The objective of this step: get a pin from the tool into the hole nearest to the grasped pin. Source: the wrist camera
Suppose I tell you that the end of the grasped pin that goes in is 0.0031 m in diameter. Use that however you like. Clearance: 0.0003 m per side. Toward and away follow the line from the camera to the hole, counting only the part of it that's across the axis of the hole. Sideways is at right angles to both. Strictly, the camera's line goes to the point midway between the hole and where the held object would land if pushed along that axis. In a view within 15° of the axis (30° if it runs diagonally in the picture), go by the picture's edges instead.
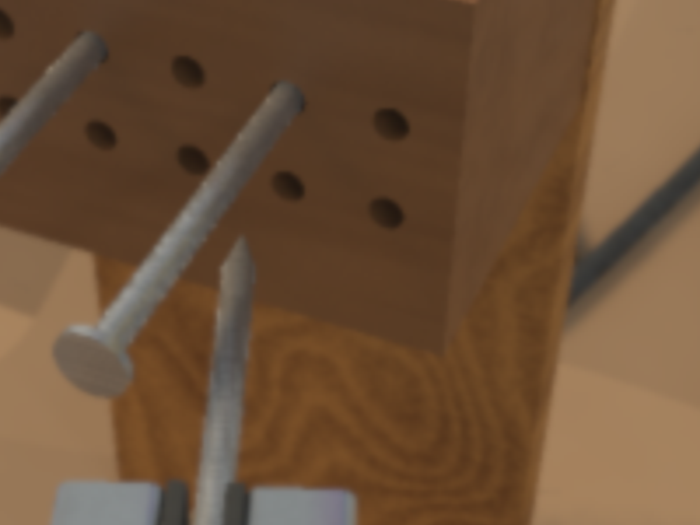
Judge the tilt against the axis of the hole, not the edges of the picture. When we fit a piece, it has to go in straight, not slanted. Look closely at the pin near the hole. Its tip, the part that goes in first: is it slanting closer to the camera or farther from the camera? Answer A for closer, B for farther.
B
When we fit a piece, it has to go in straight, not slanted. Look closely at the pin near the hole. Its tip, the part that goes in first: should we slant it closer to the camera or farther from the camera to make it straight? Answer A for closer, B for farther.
A
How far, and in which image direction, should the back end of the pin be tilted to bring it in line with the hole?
18.0° to the left
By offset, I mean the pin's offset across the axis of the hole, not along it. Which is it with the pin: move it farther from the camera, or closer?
Move it farther from the camera, 2 mm.
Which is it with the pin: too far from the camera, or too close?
Too close to the camera, 2 mm.
